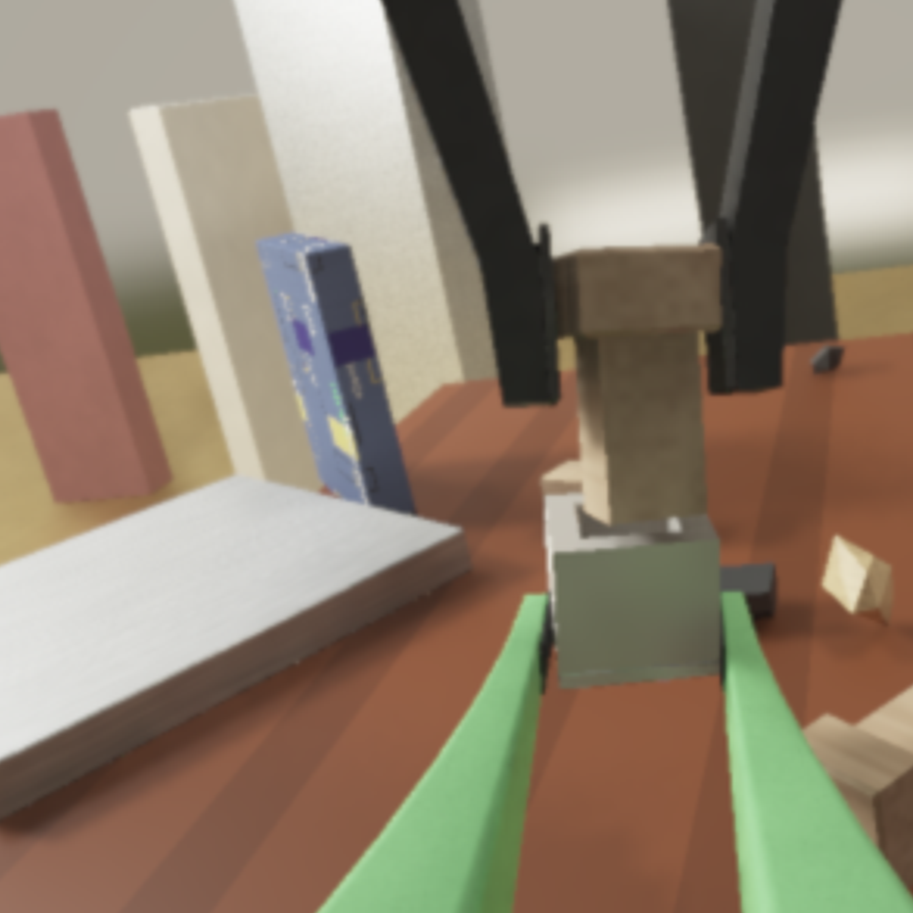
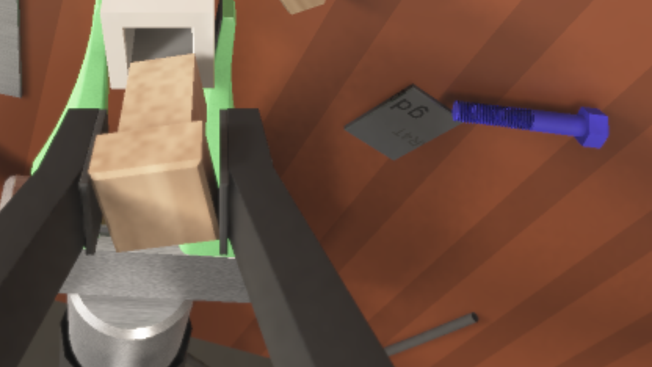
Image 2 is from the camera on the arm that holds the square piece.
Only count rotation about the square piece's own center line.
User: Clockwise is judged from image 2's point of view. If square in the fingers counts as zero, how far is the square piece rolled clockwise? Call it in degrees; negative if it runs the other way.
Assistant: -10.2

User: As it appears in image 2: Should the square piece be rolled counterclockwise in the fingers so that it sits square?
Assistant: no
